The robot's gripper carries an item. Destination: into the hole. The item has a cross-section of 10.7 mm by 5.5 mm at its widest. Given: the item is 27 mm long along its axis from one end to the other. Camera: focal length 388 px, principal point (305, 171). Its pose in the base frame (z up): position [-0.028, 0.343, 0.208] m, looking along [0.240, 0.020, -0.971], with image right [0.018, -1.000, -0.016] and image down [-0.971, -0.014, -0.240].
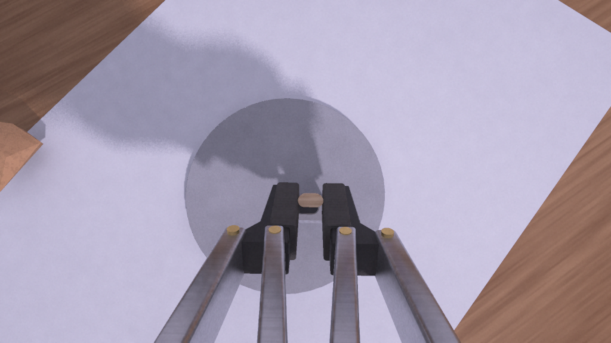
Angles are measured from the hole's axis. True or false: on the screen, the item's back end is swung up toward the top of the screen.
False

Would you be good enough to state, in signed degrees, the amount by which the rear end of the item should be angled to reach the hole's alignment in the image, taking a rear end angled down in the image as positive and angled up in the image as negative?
-11°

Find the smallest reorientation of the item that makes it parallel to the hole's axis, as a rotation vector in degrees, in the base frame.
[0, 11, 0]

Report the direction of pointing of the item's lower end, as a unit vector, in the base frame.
[0.20, 0.01, -0.98]

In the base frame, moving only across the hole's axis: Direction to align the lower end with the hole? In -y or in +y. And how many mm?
+y, 2 mm

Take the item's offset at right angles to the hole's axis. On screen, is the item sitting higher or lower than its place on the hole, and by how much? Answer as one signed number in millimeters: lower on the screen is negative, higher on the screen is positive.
+4 mm

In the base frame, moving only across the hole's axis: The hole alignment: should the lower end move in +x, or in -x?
-x

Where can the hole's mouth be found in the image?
(306, 206)

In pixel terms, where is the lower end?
(310, 198)

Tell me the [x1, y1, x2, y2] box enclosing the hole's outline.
[295, 200, 318, 213]

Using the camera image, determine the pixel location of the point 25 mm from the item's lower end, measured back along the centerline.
(310, 200)

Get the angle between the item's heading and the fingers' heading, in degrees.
28°

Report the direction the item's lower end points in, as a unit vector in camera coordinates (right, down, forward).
[0.01, 0.04, 1.00]

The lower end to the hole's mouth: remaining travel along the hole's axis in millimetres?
Can't tell exactly when looking along the axis: probably 0 to 12 mm. A side view would settle it.

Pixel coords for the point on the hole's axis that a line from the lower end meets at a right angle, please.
(306, 206)

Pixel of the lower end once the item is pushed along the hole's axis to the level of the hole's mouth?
(310, 199)

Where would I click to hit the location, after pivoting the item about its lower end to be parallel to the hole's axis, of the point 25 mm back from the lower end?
(310, 188)
